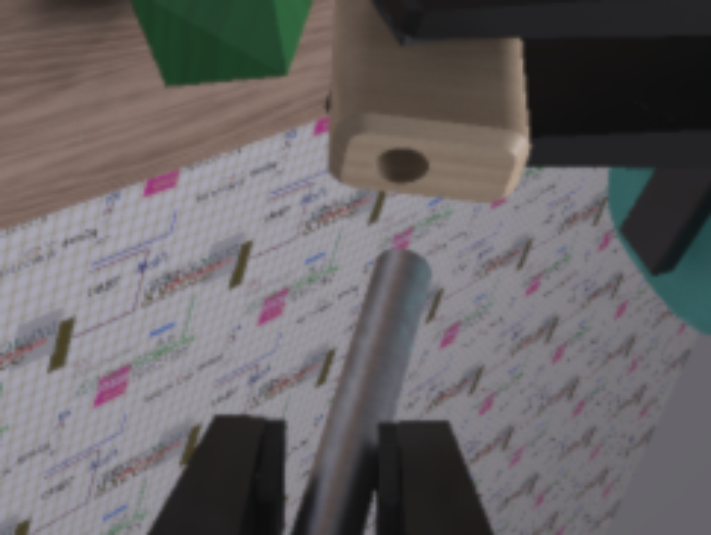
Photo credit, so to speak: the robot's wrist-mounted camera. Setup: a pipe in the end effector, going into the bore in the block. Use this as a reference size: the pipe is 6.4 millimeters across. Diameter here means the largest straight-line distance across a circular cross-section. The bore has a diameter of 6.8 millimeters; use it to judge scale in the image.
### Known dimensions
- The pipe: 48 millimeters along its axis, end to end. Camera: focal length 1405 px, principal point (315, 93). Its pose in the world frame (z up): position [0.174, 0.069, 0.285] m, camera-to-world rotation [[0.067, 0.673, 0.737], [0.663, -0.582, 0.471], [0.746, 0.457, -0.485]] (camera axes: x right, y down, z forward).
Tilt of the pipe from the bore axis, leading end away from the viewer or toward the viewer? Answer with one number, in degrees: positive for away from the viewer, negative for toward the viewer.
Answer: 9
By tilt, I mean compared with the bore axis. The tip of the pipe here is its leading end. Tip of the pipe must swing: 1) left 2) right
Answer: 1
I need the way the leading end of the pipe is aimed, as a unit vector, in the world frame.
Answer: [0.17, 0.87, -0.46]
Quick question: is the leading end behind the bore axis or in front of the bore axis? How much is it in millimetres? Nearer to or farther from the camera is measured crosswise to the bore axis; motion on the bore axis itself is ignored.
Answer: in front, 8.1 mm
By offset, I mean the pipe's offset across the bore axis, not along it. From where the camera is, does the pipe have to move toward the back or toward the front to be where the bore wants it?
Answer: back
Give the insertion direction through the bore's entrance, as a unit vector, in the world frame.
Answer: [0.02, 0.77, -0.64]
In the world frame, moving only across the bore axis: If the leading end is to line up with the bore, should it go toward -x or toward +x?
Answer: +x
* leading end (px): (403, 269)
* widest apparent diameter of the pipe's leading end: 58 px
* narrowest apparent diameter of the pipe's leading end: 40 px
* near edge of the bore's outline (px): (401, 148)
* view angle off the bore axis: 50°
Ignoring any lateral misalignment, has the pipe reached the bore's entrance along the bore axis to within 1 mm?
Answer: no
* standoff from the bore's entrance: 21.7 mm
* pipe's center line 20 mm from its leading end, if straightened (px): (403, 433)
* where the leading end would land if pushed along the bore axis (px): (402, 122)
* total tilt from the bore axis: 15°
